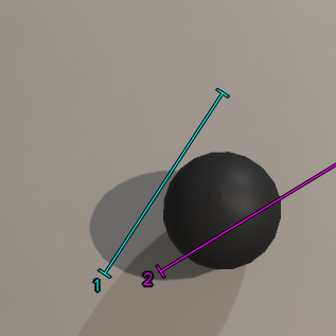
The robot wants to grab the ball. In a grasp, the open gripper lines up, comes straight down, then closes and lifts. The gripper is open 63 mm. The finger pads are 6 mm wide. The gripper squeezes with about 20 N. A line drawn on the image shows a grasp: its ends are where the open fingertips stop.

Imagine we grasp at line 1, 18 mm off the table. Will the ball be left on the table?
Yes
